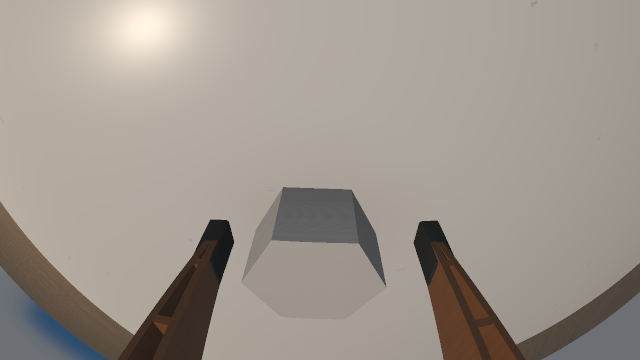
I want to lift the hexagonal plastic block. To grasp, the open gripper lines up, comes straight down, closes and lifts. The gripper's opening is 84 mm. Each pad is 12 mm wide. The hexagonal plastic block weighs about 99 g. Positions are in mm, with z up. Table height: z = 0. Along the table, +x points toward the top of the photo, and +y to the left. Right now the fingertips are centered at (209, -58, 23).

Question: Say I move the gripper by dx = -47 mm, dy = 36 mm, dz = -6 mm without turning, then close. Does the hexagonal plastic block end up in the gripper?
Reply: No.
